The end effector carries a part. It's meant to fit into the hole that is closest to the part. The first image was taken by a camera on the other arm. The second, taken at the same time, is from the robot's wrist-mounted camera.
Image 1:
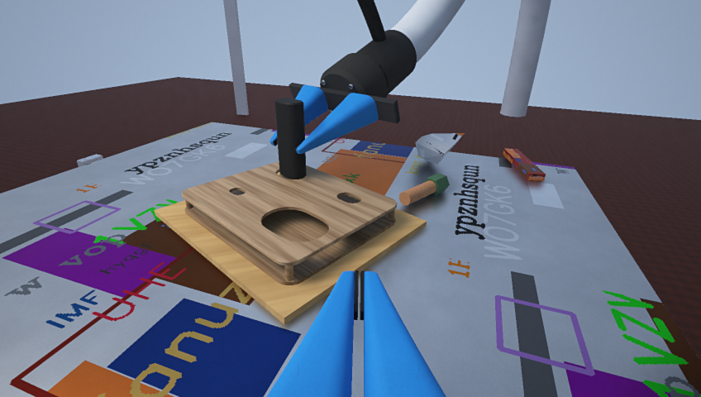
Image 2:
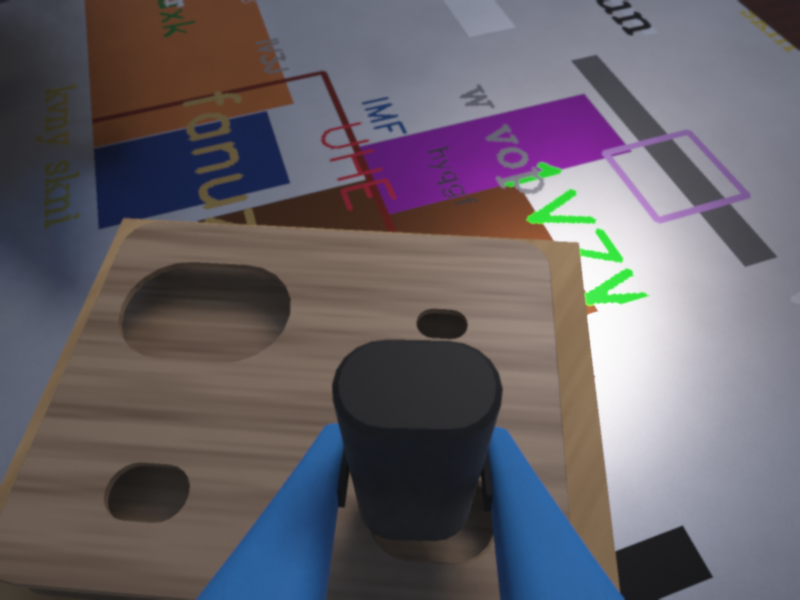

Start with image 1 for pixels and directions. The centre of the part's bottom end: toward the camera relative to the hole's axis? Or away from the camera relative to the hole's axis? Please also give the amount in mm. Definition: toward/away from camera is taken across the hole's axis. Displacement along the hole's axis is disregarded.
4.8 mm toward

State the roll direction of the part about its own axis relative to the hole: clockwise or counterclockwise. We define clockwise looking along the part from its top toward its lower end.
counterclockwise

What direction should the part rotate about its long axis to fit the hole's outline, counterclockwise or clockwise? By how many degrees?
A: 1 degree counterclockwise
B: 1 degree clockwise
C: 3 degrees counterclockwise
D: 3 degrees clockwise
D
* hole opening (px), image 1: (291, 173)
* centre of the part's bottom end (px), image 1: (293, 174)
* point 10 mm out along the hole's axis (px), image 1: (290, 162)
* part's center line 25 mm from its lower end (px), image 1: (291, 148)
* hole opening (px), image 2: (432, 514)
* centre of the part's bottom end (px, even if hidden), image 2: (414, 505)
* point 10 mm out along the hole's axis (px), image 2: (433, 502)
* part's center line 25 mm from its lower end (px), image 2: (414, 471)
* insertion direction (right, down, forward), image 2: [0.02, 0.57, 0.82]
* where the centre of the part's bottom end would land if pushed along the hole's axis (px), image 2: (414, 505)
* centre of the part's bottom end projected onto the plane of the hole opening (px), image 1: (293, 175)
